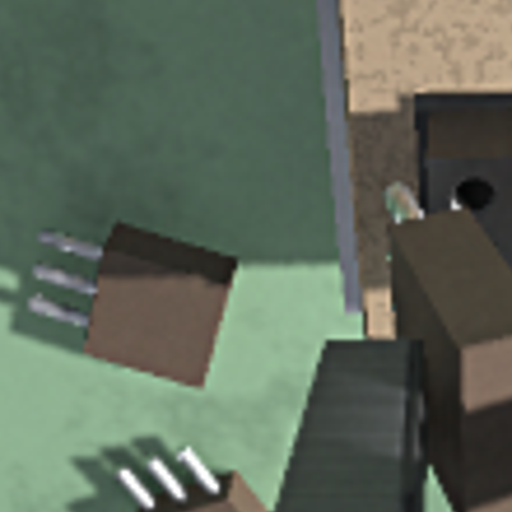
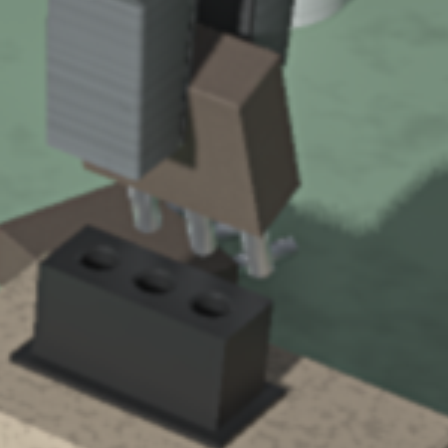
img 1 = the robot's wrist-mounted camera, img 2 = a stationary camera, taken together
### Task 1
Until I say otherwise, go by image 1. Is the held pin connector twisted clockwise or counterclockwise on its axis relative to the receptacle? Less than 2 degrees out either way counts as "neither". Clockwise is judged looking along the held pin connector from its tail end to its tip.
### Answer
neither
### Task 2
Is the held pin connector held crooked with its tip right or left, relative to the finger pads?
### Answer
left
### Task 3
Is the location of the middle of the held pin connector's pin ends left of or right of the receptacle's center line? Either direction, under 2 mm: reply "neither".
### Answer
left
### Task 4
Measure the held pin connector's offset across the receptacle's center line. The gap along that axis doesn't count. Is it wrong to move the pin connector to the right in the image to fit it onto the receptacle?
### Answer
No
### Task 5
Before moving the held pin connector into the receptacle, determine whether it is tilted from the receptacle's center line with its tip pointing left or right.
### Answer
left
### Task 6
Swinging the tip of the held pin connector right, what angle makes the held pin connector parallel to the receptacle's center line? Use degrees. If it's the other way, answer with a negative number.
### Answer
20
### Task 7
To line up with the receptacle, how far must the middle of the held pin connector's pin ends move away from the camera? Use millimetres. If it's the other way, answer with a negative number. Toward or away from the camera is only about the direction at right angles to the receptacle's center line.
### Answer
0.3
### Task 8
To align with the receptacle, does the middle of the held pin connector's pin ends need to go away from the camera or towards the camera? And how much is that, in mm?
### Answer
away, 0.3 mm
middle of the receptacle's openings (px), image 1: [474, 253]
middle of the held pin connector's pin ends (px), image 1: [399, 252]
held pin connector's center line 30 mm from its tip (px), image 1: [485, 404]
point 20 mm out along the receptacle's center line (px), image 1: [475, 354]
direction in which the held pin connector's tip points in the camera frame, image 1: [-0.34, -0.46, 0.82]
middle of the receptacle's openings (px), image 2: [155, 281]
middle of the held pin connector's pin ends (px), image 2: [204, 244]
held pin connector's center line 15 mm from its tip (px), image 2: [189, 163]
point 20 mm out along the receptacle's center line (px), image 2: [168, 139]
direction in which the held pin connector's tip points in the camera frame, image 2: [0.24, 0.55, 0.80]
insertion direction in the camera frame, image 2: [0.01, 0.76, 0.65]
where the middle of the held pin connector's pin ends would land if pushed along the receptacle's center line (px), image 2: [203, 250]
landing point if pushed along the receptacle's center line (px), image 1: [399, 248]
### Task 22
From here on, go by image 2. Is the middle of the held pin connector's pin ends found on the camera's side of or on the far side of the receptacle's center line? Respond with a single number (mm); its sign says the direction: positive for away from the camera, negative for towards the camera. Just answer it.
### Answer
7.5
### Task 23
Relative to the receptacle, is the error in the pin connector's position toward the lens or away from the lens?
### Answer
Away from the lens
